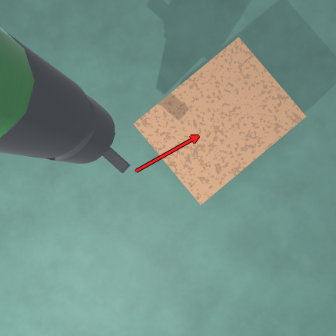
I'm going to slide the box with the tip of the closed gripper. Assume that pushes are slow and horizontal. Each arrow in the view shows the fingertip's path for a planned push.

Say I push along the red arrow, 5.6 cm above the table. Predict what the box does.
It slides along with almost no turn.
